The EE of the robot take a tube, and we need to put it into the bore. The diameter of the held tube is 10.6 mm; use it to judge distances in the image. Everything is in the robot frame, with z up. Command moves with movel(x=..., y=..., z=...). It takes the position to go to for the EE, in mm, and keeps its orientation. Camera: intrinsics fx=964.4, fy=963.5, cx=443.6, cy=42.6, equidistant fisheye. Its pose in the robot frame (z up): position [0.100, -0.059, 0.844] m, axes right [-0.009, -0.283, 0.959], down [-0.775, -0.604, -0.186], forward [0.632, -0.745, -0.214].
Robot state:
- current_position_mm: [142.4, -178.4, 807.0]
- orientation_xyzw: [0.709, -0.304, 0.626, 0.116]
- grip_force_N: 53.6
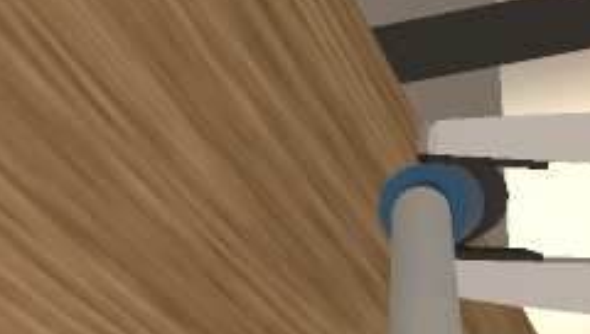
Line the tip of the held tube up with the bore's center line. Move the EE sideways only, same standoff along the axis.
movel(x=142.6, y=-178.1, z=804.9)

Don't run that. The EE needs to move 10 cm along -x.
movel(x=42.4, y=-178.4, z=807.0)
